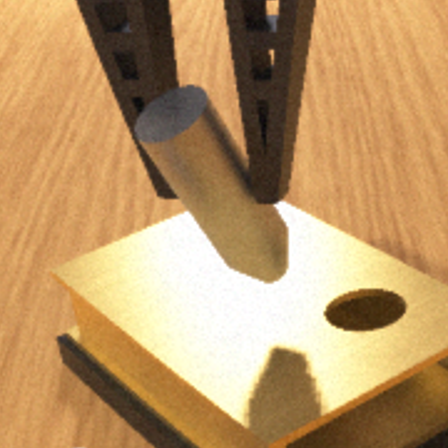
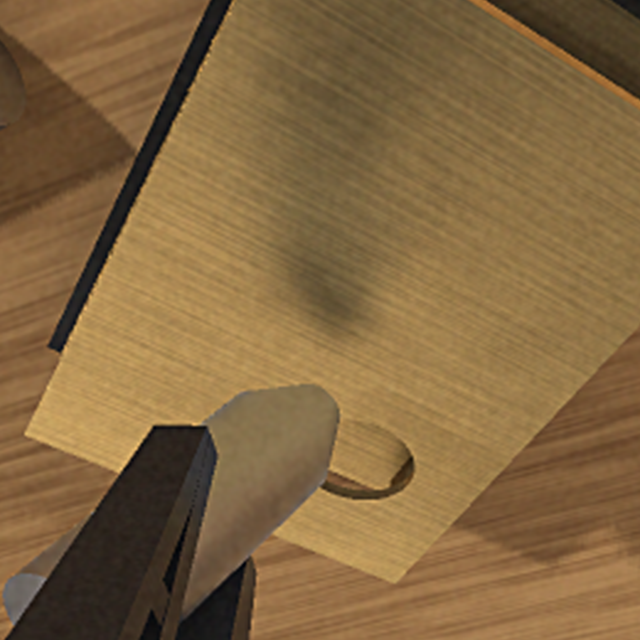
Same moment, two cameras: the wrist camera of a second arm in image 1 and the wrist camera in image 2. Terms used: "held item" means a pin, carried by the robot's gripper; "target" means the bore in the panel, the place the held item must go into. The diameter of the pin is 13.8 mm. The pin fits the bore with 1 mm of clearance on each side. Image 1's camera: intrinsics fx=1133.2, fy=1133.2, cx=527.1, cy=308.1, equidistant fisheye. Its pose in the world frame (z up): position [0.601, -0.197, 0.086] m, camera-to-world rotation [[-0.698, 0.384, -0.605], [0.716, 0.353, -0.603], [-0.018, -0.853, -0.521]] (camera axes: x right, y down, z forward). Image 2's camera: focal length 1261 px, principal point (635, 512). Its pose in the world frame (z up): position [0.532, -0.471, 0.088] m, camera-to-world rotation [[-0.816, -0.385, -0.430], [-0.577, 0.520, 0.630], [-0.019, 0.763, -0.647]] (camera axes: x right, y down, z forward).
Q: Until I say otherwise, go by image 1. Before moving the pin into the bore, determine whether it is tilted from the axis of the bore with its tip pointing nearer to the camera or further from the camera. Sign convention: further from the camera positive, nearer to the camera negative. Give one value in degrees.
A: 16
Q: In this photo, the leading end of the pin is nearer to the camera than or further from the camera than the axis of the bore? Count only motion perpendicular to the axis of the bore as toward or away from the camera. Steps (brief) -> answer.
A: Image 1: tip at (274, 271), bore at (365, 309)
Image 2: tip at (317, 406), bore at (354, 461)
Let g be the gap along the axis, d the offset away from image 1's camera, and s the offset to the right in image 1
s ≈ -16.3 mm
In image 1 it looks 9.1 mm out along the axis: 0.86 g + 0.51 d + 0.02 s = 9.1
In image 2 it looks -5.4 mm out along the axis: 0.75 g - 0.42 d + 0.51 s = -5.4
Solving: g = 7.3 mm, d = 6.1 mm
Answer: Further
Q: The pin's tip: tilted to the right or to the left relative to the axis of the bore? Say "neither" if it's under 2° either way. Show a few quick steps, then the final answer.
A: Tip at (274, 271)
30 mm back along its center line: (202, 163)
If it were straight, that would be at (253, 125)
The difference has a component of 52.8 px to the left
At about 5.63 px/mm, that's 52.8 / 5.63 = 9.4 mm
Its rear end leans asin(9.4 / 30) = 18° that way, so its tip points to the right
Answer: Right
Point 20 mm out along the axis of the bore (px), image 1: (355, 215)
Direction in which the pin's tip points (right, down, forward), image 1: [0.26, 0.60, 0.76]
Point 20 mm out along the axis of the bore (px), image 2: (328, 581)
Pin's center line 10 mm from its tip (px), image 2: (267, 451)
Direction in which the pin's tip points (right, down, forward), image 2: [0.38, -0.57, 0.73]
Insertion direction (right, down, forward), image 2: [0.02, -0.76, 0.65]
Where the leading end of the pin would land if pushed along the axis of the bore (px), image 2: (328, 364)
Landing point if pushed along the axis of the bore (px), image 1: (278, 304)
